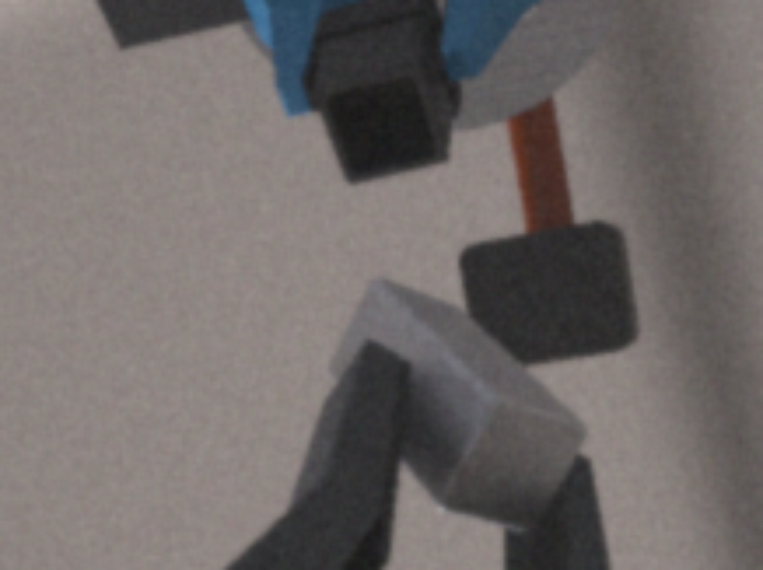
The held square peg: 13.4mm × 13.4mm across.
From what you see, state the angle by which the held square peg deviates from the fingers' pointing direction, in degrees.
27.4°

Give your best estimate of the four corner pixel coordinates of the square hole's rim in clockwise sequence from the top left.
[324, 96], [412, 74], [438, 155], [353, 175]

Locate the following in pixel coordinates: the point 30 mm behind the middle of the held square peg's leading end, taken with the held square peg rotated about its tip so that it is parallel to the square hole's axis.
[379, 514]

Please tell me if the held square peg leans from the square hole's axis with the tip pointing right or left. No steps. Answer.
Left

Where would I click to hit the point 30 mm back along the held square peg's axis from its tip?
[509, 463]

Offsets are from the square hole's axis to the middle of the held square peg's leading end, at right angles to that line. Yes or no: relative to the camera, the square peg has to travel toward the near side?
No

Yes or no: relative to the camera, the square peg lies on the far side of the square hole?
No

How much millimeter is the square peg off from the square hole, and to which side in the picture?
4.3 mm to the right

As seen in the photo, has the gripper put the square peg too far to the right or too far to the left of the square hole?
It has put it too far to the right.

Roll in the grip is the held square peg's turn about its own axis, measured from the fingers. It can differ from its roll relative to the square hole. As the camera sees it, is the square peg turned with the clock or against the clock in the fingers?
against

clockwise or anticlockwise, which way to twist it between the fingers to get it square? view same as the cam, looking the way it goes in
clockwise

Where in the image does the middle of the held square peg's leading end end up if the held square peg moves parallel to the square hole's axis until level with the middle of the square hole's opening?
[411, 116]

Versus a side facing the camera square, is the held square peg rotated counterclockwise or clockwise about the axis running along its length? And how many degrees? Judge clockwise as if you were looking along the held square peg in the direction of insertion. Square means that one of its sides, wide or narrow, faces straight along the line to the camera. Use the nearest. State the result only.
Counterclockwise, 23.7°

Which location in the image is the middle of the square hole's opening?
[382, 126]

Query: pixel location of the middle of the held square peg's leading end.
[393, 339]

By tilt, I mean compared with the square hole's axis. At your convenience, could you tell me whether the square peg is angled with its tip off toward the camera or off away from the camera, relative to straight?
Away

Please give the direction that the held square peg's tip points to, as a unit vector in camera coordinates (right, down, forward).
[-0.46, -0.49, 0.74]
